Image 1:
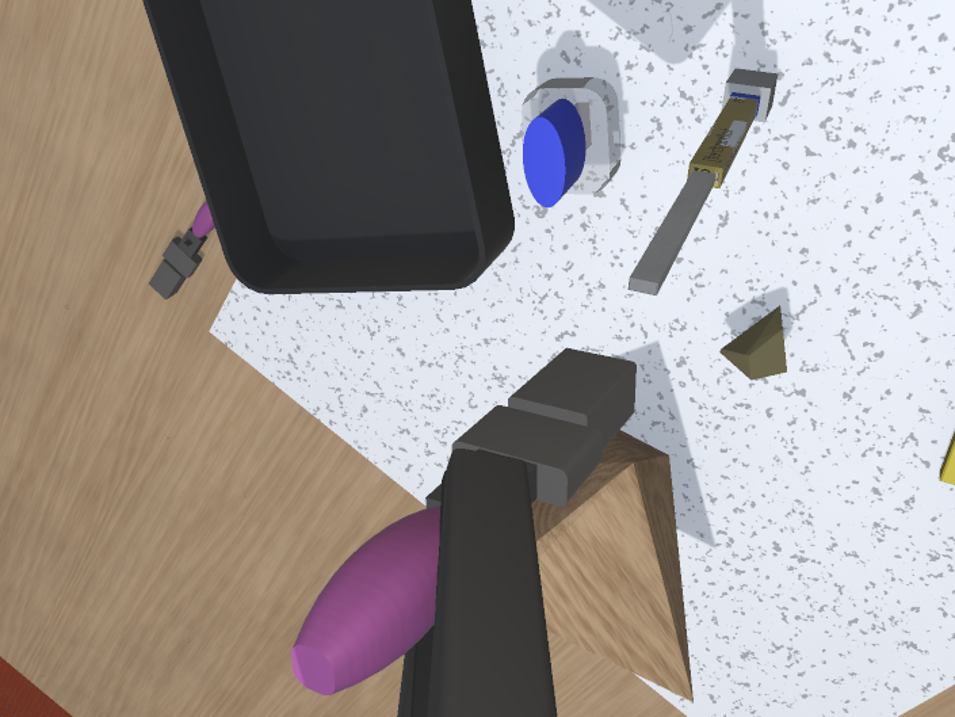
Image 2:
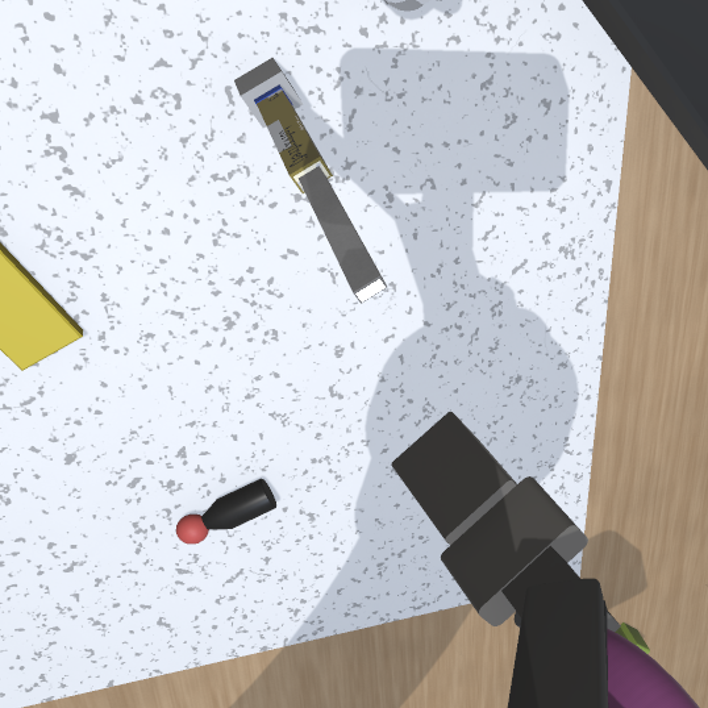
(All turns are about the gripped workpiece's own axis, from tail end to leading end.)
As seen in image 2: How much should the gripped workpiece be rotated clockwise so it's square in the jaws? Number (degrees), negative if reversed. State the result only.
21

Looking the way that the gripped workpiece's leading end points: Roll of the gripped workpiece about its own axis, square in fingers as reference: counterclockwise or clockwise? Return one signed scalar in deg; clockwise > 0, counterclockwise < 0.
-21

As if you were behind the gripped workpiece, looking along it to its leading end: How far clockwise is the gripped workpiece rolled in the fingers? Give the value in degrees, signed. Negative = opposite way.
-21

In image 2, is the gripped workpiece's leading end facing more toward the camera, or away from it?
Away

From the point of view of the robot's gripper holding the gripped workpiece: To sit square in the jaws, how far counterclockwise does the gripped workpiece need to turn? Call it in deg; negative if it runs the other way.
-21
